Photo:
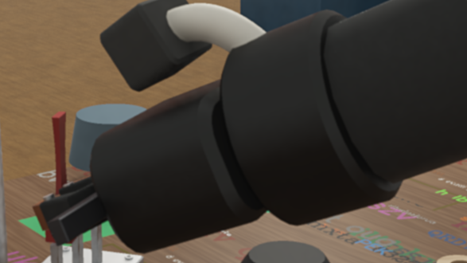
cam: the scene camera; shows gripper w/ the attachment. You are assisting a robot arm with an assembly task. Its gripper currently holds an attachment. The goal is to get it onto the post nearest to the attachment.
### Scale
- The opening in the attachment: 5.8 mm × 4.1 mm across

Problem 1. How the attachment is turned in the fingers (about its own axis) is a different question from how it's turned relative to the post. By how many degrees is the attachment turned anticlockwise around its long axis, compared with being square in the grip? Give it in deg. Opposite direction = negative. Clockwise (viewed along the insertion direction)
12
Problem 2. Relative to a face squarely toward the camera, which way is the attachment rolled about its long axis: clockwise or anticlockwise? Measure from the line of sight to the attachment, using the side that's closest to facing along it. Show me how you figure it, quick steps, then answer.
Across its bottom, its midline runs from (50, 236) to (76, 238)
Square to the camera, that would run from (49, 238) to (77, 237)
So it's rolled about 20° clockwise
Answer: clockwise
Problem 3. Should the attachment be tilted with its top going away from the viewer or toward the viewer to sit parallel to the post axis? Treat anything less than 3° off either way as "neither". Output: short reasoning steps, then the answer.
If it were straight, the attachment would be seen about 68° from end-on
It's seen about 68° from end-on
Its top leans 68 - 68 = 0°
Answer: neither
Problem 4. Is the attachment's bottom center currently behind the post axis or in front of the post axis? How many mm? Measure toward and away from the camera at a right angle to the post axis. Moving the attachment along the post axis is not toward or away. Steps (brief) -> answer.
Bottom at (63, 237), post at (56, 243)
Gap along the axis ≈ 3.1 mm
Pushed straight on, it lands at (63, 244)
Its miss has a component of 1.1 px toward the viewer
Scale that way ≈ 0.9 px/mm
Offset = 1.1 / 0.9 = 1.2 mm
Answer: in front, 1.2 mm
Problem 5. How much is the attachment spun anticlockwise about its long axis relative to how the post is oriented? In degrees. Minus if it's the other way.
4
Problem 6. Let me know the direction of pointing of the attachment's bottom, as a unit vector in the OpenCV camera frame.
[0.01, 0.96, 0.29]
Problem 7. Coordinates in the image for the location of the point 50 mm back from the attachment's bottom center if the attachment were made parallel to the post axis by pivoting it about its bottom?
(59, 124)
